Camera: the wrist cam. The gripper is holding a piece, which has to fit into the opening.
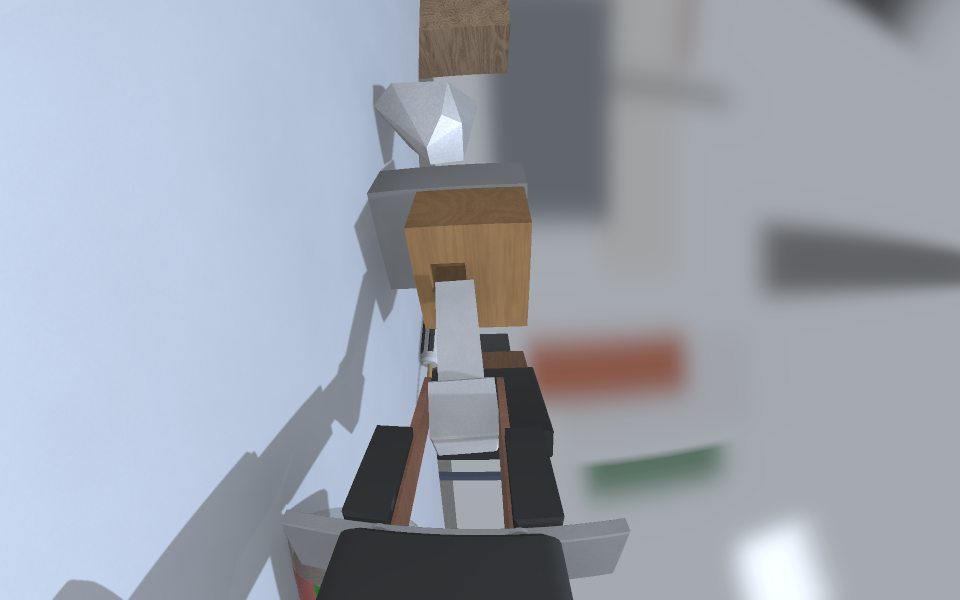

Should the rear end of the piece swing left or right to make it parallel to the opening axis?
left

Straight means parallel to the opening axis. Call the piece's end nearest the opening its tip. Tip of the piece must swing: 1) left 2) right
2

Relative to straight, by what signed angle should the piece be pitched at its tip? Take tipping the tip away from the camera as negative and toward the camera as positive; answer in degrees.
-9°

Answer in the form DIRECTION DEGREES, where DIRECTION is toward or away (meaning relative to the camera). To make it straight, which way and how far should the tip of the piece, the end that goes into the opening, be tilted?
away 9

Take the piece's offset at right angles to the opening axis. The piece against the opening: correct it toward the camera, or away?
toward the camera

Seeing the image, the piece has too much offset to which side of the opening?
The right

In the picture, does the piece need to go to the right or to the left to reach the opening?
It needs to go to the left.

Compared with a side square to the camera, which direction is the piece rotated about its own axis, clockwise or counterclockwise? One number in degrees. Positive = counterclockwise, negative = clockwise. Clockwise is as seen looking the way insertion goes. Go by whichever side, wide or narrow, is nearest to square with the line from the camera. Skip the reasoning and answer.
1
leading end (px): (455, 291)
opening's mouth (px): (448, 278)
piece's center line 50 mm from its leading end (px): (460, 369)
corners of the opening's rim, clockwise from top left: (427, 264), (465, 262), (467, 291), (432, 292)
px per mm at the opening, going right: 1.7
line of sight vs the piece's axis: 51°
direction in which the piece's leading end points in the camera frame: [-0.09, -0.79, 0.61]
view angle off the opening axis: 40°
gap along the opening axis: 7.6 mm
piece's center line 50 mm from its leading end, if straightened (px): (449, 360)
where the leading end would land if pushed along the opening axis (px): (456, 282)
